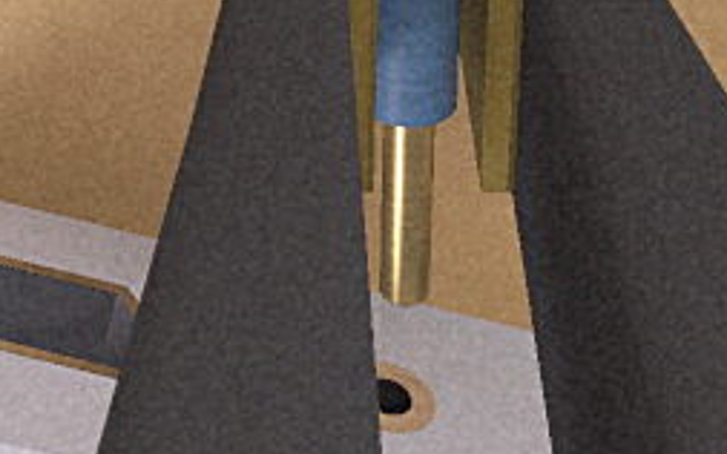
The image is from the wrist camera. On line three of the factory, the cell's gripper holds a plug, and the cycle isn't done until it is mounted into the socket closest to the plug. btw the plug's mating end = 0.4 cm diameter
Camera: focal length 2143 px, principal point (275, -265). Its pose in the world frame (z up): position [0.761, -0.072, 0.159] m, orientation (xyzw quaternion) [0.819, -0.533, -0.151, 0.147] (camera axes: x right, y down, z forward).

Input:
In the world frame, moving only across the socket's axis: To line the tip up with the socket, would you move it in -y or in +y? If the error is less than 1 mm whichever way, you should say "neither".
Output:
neither
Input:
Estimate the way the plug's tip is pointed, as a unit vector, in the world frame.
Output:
[-0.92, -0.39, 0.03]
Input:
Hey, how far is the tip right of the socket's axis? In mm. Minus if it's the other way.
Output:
-1
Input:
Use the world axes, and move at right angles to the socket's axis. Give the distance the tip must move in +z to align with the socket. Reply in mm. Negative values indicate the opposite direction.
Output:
2
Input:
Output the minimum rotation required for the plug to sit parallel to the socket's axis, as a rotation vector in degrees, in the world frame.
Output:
[0, -2, -13]
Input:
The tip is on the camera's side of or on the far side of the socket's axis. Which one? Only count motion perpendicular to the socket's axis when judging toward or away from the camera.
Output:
far side
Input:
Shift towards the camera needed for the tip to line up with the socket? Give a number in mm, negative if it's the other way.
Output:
2
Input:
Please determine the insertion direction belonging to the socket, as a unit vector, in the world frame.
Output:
[-0.99, -0.17, 0.00]
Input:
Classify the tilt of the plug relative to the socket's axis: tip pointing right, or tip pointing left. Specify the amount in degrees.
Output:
13° right
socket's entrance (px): (387, 396)
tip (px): (404, 296)
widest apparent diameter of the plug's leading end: 35 px
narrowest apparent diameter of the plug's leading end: 21 px
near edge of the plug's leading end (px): (401, 306)
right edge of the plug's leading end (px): (421, 298)
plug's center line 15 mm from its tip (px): (408, 135)
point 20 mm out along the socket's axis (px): (450, 199)
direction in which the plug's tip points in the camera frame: [0.00, 0.93, 0.37]
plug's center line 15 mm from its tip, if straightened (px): (452, 145)
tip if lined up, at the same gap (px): (413, 316)
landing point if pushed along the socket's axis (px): (379, 375)
